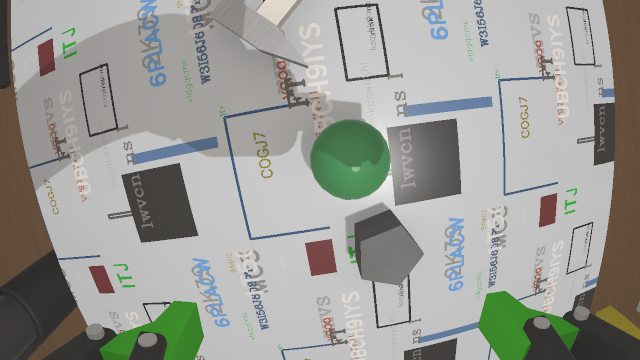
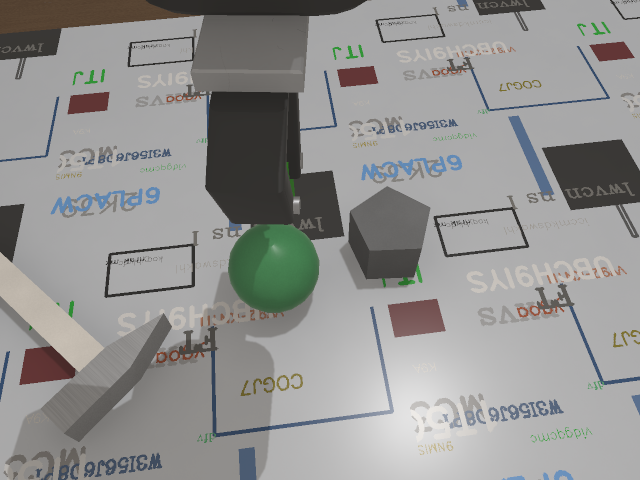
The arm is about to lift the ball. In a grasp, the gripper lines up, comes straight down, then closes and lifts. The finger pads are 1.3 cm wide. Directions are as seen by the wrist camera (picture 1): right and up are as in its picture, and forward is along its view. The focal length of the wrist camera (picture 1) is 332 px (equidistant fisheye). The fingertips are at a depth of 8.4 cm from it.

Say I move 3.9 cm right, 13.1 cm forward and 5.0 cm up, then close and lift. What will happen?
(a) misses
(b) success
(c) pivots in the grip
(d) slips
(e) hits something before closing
e

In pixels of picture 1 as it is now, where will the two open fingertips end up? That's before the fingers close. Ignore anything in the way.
(328, 163) and (446, 163)

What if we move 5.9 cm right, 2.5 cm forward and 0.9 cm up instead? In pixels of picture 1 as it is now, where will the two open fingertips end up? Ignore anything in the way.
(395, 269) and (572, 250)

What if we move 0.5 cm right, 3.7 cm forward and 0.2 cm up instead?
(244, 277) and (451, 271)

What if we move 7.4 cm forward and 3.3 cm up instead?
(250, 193) and (417, 192)

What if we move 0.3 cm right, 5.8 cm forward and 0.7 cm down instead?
(253, 283) and (431, 279)
